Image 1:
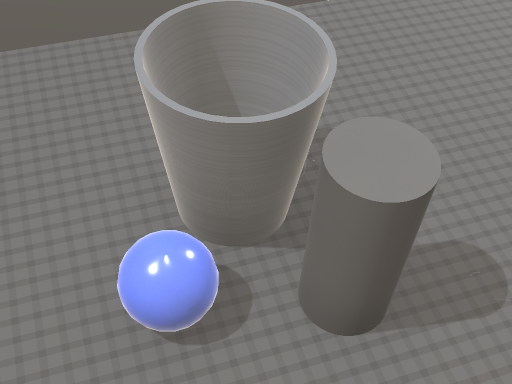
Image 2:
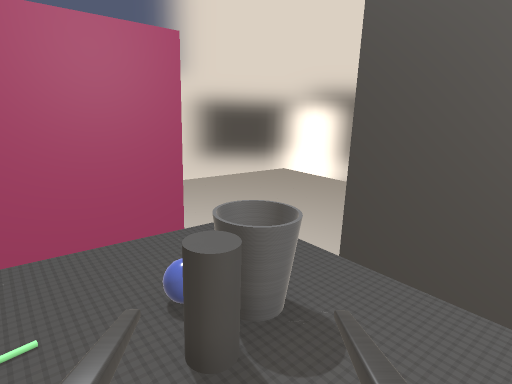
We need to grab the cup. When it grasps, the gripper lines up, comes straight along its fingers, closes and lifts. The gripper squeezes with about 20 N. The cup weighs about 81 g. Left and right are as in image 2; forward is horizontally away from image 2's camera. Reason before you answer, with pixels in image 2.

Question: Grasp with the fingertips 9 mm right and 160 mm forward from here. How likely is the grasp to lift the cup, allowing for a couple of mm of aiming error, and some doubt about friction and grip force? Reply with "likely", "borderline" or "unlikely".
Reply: Open fingertips: [210, 207] and [302, 208]
Their height above the table: 108 mm
Way in: clear.
Between the pads: nothing. They close 6 mm to the side of it.
Answer: unlikely
